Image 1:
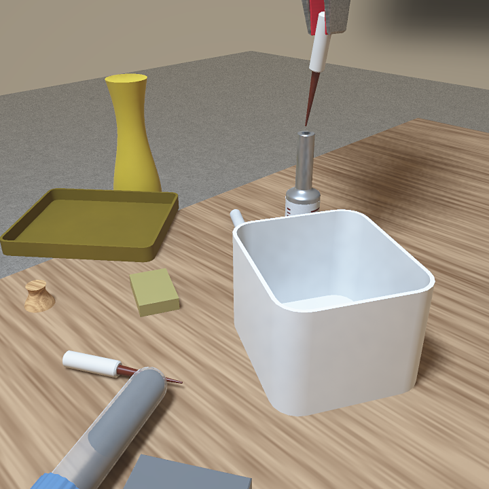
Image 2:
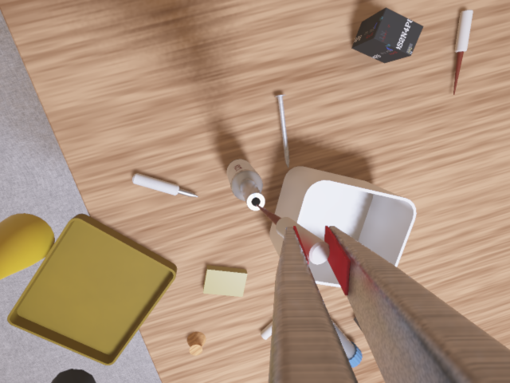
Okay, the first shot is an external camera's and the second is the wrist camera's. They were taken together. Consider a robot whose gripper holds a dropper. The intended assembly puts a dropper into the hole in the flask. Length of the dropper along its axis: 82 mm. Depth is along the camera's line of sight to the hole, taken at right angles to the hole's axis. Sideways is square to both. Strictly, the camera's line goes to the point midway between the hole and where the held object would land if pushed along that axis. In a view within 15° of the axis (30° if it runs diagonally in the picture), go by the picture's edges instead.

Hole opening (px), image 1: [306, 133]
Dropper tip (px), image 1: [305, 126]
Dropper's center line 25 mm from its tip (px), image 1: [311, 94]
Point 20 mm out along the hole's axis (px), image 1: [307, 107]
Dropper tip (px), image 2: [257, 205]
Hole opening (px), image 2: [255, 201]
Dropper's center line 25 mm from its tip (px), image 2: [271, 215]
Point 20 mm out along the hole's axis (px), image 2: [260, 210]
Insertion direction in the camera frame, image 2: [-0.14, -0.26, 0.96]
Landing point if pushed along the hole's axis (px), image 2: [255, 202]
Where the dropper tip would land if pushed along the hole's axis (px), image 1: [305, 133]

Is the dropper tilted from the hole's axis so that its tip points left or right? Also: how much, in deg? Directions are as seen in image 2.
10° left

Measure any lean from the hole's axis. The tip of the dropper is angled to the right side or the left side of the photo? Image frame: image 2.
It is angled to the left side.

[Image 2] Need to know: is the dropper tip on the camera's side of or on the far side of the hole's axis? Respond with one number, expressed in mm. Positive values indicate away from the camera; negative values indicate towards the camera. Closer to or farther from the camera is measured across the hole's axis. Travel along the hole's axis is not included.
0.7

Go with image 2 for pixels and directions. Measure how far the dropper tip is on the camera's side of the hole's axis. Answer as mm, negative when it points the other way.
-0.7
